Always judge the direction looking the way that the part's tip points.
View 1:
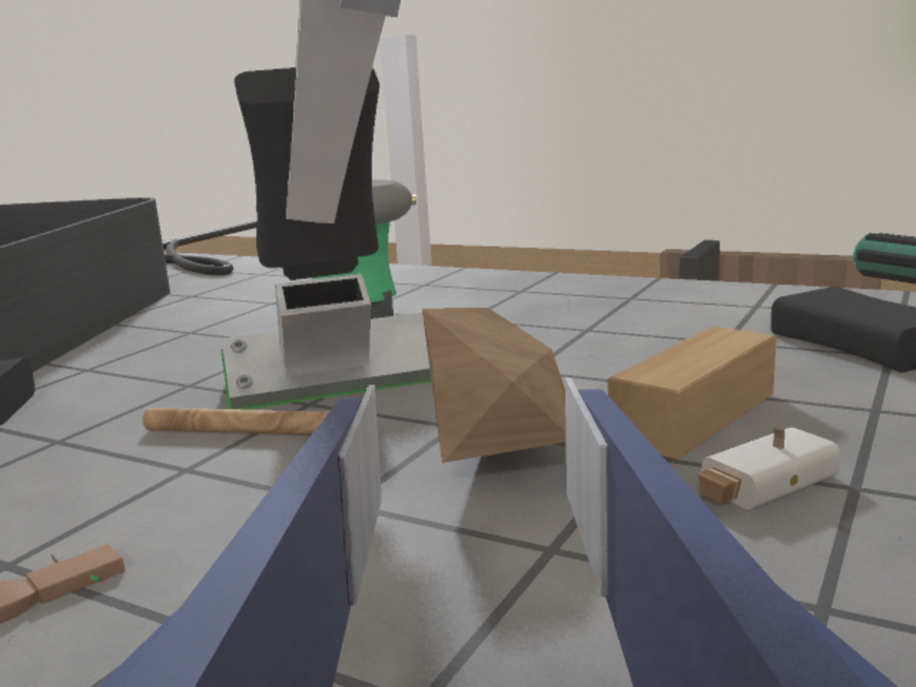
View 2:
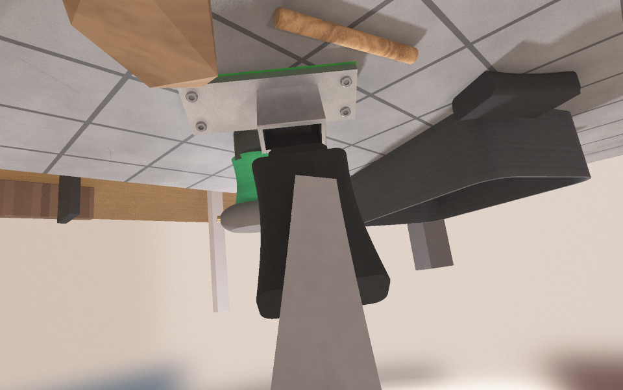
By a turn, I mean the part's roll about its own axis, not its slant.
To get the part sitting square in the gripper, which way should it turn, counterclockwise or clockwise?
clockwise
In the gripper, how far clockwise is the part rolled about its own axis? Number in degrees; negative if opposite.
-10.6
